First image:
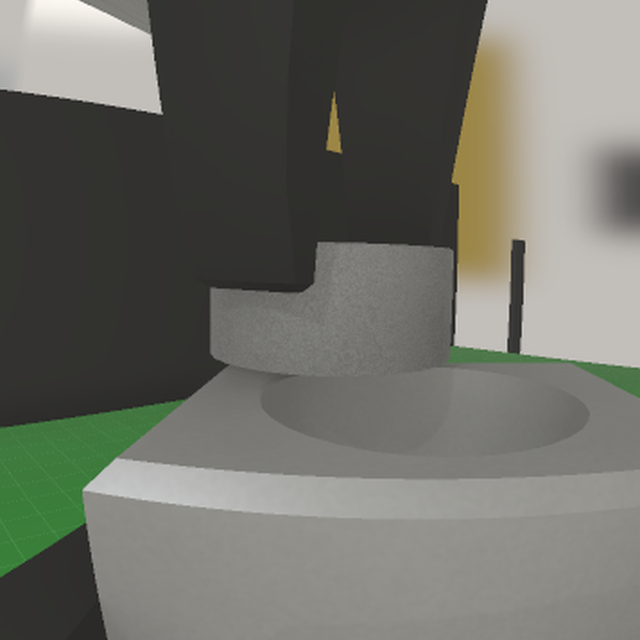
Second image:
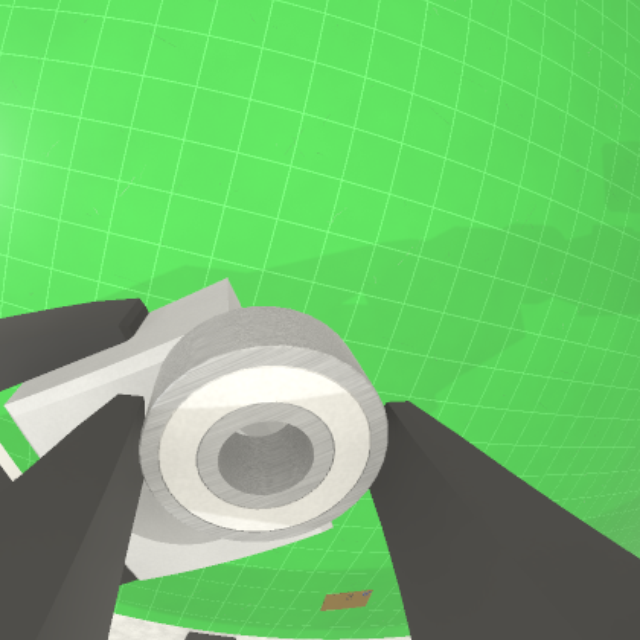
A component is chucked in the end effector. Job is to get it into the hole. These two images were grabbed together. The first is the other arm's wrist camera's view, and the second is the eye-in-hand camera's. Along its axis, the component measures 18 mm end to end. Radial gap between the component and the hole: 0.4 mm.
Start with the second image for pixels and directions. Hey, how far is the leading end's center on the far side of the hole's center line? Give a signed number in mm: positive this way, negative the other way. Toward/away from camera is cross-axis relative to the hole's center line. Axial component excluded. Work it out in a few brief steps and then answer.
The second image: leading end at [258, 404], hole at [176, 485]
The first image: leading end at [330, 351], hole at [425, 398]
Let g be the gap along the axis, d the offset away from the second image's camera, and s the offset to the right in the second image
s ≈ 16.5 mm
In the second image it looks -17.9 mm out along the axis: 0.67 g + 0.74 d - 0.09 s = -17.9
In the first image it looks 7.1 mm out along the axis: 0.97 g - 0.08 d + 0.24 s = 7.1
Solving: g = 1.3 mm, d = -23.4 mm
=> -23.4

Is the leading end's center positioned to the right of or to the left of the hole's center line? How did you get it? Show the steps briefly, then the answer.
Leading end at [258, 404], hole at [176, 485]
Gap along the axis ≈ 1.3 mm
Pushed straight in, it lands at [258, 401]
Its miss has a component of 78.5 px right
Scale that way ≈ 4.75 px/mm
Offset = 78.5 / 4.75 = 16.5 mm
=> Right
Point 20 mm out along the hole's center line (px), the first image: [431, 242]
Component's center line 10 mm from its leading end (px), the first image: [331, 294]
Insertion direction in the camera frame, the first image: [-0.02, 1.00, 0.06]
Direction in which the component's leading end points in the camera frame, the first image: [-0.02, 1.00, 0.05]
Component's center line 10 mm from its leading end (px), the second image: [262, 432]
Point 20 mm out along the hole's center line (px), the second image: [165, 550]
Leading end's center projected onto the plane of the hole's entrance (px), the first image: [330, 359]
